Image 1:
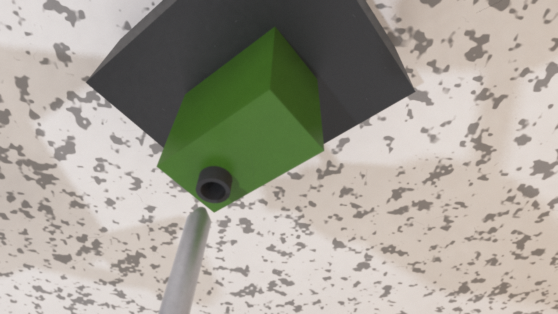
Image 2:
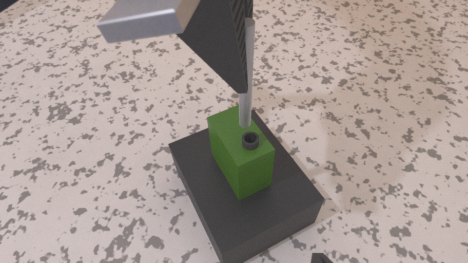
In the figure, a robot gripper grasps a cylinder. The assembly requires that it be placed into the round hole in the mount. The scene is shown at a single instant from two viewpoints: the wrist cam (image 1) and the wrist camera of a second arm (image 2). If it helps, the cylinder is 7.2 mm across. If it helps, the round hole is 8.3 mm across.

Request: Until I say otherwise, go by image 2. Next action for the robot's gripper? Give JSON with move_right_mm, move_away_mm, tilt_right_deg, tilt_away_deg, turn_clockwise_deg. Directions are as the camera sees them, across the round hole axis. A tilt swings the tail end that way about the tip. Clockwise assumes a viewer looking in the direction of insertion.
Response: {"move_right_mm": 3.5, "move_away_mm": 0.7, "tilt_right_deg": -1, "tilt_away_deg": 2, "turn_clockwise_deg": 0}
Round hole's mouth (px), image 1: (213, 191)
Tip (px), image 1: (201, 209)
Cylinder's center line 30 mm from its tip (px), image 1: (177, 301)
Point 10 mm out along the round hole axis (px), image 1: (208, 213)
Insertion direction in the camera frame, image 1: [0.03, -0.63, 0.77]
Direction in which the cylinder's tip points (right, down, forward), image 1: [0.05, -0.65, 0.76]
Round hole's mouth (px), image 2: (250, 138)
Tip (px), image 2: (244, 127)
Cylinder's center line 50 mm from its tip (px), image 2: (246, 64)
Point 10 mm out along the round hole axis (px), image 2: (250, 128)
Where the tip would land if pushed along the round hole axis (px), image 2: (244, 138)
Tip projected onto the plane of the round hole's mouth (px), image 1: (208, 183)
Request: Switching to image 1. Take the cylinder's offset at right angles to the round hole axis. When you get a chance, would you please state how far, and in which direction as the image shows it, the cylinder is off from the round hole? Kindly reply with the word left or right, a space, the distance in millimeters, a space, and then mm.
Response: left 2 mm
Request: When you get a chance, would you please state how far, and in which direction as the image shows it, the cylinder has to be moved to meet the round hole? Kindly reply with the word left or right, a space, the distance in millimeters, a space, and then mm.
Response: right 2 mm
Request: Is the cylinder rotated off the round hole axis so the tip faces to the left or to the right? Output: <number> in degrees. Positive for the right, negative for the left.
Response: 1
